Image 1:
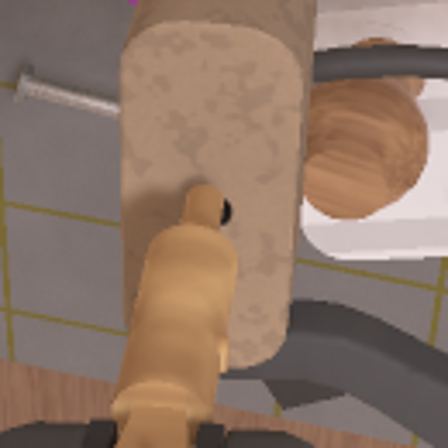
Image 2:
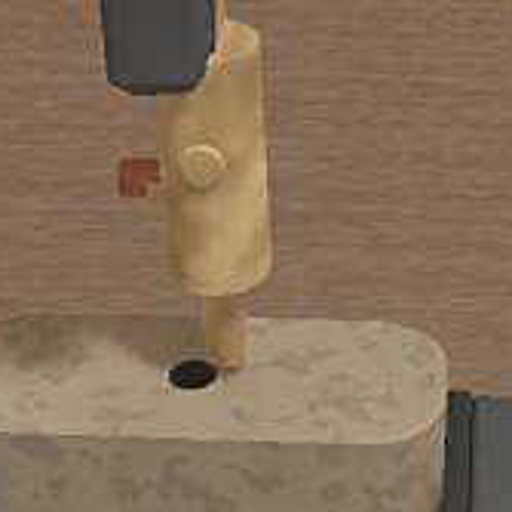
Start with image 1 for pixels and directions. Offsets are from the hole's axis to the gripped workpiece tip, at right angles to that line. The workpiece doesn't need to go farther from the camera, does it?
Yes, it does.

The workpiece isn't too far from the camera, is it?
No, it isn't.

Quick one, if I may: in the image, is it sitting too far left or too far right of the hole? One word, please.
left
